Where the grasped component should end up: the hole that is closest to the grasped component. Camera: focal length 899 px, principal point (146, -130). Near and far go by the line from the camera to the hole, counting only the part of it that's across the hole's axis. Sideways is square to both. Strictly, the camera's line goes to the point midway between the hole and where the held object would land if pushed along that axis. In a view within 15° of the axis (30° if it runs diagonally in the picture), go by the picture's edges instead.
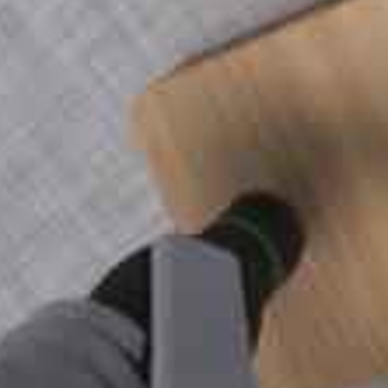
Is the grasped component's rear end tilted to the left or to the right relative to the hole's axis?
left

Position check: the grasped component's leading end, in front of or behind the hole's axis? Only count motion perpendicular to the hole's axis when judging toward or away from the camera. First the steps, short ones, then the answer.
Tip at (263, 237), hole at (265, 230)
Gap along the axis ≈ 7.8 mm
Pushed straight in, it lands at (277, 216)
Its miss has a component of 18.3 px toward the viewer
Scale that way ≈ 5.3 px/mm
Offset = 18.3 / 5.3 = 3.5 mm
Final answer: in front

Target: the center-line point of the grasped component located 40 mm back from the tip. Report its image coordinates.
(134, 367)

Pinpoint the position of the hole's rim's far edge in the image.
(245, 259)

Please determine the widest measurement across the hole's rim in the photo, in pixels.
87 px

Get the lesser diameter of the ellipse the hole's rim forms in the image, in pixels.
71 px

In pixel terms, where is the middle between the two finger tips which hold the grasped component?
(146, 332)

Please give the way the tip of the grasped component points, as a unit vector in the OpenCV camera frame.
[0.50, -0.04, 0.87]

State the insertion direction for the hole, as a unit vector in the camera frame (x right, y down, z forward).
[0.41, -0.08, 0.91]

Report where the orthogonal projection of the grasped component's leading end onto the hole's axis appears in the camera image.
(250, 251)

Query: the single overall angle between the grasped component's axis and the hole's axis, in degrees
6°
